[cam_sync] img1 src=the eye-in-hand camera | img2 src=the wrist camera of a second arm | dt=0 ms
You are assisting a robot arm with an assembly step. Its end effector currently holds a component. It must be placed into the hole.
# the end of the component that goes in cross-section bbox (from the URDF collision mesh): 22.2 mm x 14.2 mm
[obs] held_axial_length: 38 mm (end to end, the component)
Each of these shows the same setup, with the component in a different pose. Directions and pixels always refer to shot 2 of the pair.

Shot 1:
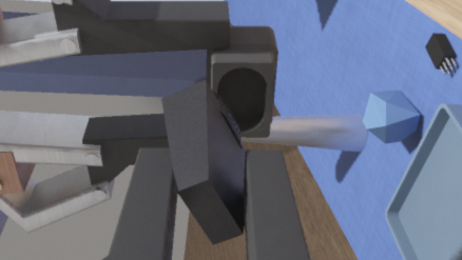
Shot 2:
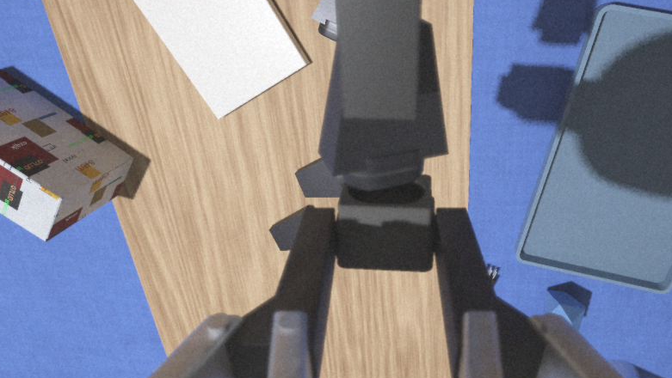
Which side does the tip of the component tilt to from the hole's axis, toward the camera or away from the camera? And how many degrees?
Toward, 1°
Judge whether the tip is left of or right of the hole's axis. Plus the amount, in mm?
Left, 1.0 mm
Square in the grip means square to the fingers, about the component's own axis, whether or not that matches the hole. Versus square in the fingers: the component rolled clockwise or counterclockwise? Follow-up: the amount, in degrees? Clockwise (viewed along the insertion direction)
Counterclockwise, 27°
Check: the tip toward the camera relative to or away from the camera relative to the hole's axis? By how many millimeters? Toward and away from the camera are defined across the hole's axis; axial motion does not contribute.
Toward, 9.6 mm
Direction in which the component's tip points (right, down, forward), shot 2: [-0.02, 0.83, 0.55]

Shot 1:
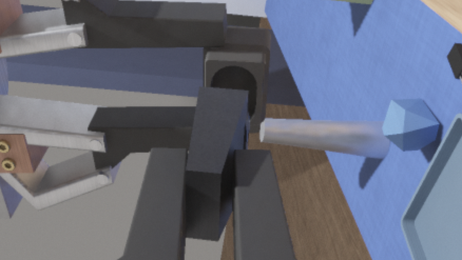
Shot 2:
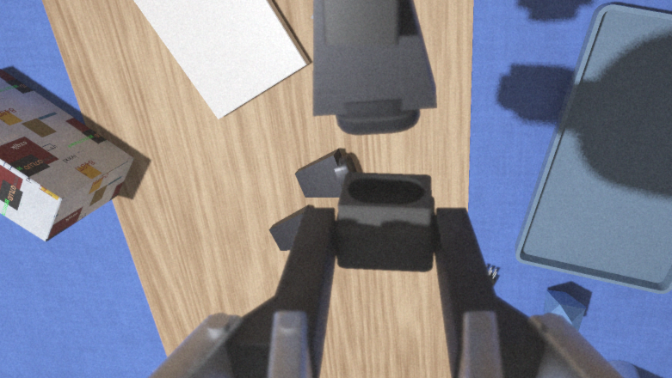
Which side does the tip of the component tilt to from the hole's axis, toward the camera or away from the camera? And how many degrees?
Away, 2°
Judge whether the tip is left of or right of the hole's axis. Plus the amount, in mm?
Left, 2.0 mm
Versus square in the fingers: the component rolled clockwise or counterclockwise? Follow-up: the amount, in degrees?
Clockwise, 1°
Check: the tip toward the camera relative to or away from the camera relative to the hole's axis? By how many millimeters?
Toward, 0.8 mm
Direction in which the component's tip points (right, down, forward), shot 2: [0.11, 0.79, 0.60]

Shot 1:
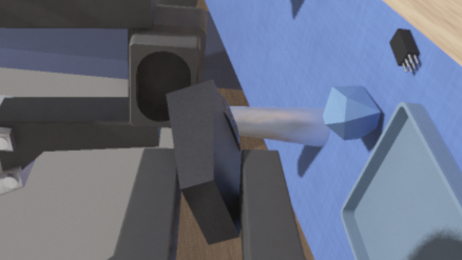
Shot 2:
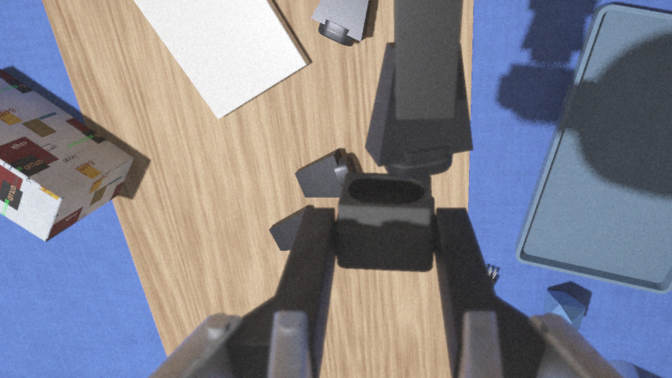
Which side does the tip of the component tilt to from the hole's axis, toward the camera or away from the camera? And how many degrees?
Toward, 1°
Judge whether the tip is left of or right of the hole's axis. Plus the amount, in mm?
Right, 9.5 mm
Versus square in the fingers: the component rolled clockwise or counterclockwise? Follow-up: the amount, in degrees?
Counterclockwise, 20°
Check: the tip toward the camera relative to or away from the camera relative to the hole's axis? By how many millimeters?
Away, 13.0 mm
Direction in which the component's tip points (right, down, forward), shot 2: [0.00, 0.84, 0.55]

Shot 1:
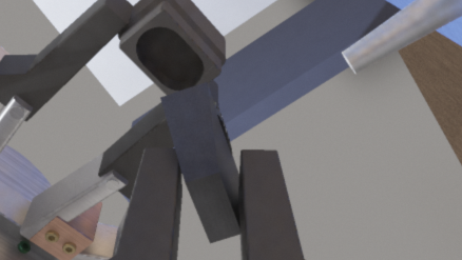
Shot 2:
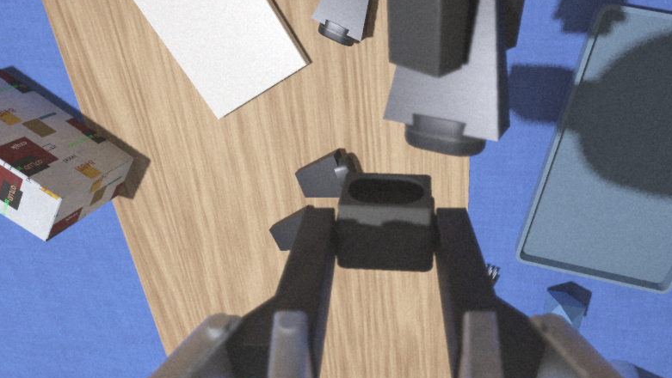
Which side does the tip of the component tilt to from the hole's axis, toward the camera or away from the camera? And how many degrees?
Toward, 7°
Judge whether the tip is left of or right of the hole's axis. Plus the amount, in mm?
Right, 15.7 mm
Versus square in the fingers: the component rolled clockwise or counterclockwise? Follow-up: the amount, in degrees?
Counterclockwise, 18°
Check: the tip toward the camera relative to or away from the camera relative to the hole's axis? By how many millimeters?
Toward, 1.4 mm
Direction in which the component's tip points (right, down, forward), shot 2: [-0.04, 0.88, 0.47]

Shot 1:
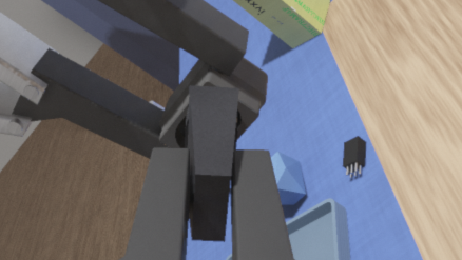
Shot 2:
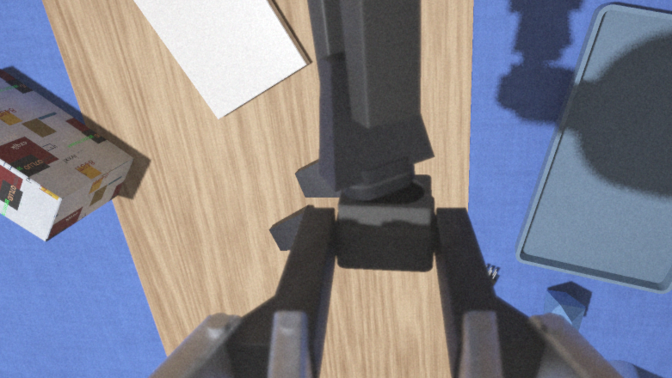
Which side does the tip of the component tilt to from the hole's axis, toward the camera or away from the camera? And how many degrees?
Toward, 4°
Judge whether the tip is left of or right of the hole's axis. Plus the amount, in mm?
Left, 2.0 mm
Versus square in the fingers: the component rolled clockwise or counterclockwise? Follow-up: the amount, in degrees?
Clockwise, 3°
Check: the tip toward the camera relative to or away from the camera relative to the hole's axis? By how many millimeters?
Away, 0.2 mm
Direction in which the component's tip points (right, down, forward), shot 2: [0.13, 0.85, 0.50]
